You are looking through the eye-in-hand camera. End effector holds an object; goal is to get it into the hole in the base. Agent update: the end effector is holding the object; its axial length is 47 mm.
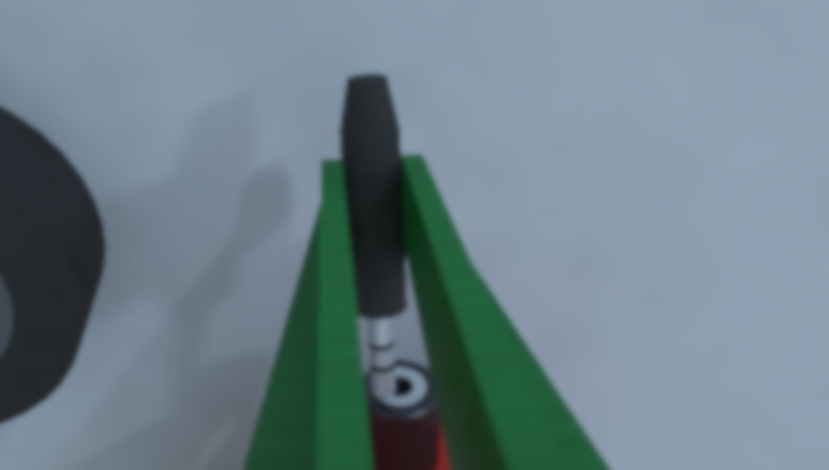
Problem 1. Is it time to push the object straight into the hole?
Not yet. Tilt the object's rear end 13° toward the camera, pivoting on its leading end. Shift the object 2.4 mm right and 2.7 mm away from the camera. Then slide it straight in.
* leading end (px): (383, 392)
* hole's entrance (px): (399, 386)
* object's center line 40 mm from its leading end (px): (369, 128)
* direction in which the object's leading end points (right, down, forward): [0.07, 0.94, 0.32]
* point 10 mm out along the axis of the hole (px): (399, 336)
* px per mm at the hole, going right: 6.7
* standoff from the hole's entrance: 1.5 mm
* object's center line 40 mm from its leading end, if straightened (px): (377, 156)
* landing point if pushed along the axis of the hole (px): (383, 399)
